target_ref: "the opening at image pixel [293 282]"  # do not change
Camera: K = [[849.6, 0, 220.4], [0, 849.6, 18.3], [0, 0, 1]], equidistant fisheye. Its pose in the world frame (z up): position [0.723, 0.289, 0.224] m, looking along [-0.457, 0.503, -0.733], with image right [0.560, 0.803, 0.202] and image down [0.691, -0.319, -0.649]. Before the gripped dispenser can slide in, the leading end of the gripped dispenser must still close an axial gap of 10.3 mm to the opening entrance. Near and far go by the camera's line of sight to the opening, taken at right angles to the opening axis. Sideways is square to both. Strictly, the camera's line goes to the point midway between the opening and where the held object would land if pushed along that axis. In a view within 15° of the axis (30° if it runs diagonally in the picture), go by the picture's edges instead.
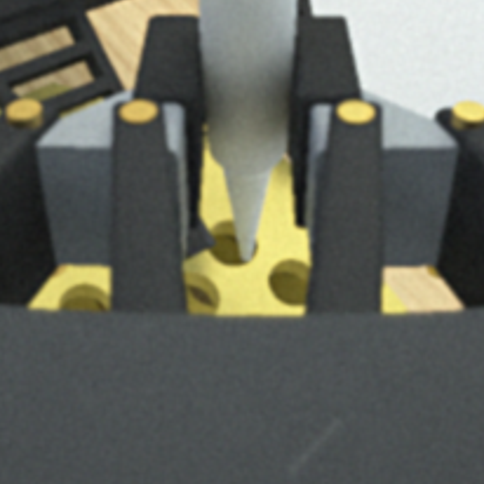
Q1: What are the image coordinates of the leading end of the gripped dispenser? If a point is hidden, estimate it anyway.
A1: (246,257)

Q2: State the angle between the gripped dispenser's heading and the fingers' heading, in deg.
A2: 70°

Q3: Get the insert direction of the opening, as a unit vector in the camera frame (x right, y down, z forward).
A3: [-0.20, 0.65, 0.73]

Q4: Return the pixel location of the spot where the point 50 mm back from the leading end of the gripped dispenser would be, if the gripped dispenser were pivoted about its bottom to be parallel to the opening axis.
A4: (311,135)

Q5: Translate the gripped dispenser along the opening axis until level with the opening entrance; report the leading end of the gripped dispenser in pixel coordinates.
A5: (236,275)

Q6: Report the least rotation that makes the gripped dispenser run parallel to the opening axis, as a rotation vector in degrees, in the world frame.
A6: [-10, 8, 0]

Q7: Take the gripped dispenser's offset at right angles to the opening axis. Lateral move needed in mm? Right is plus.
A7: 12.3 mm

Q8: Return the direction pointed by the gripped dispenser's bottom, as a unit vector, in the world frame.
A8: [0.14, 0.18, -0.97]

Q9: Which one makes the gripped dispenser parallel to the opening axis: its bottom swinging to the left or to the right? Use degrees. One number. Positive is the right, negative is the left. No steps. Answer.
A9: -11

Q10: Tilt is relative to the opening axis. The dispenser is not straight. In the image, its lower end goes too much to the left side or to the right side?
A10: right
